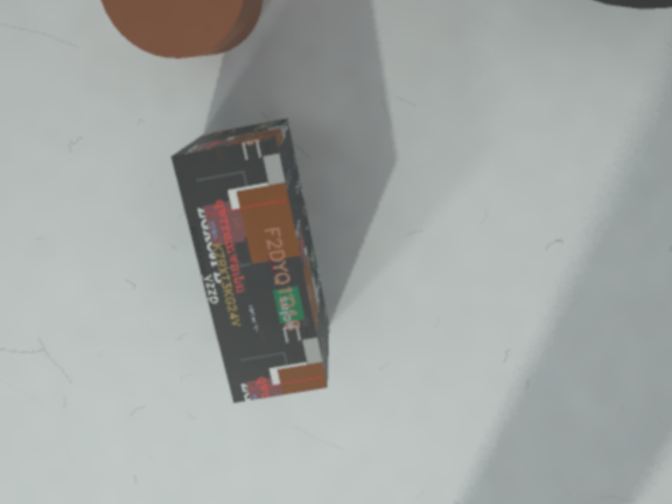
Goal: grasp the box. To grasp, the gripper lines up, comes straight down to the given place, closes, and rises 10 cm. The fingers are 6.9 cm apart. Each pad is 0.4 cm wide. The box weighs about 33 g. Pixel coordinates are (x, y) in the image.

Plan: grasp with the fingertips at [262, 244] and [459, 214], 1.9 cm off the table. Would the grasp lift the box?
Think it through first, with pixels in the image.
Way in: a finger hits the box at [250, 280].
Answer: No
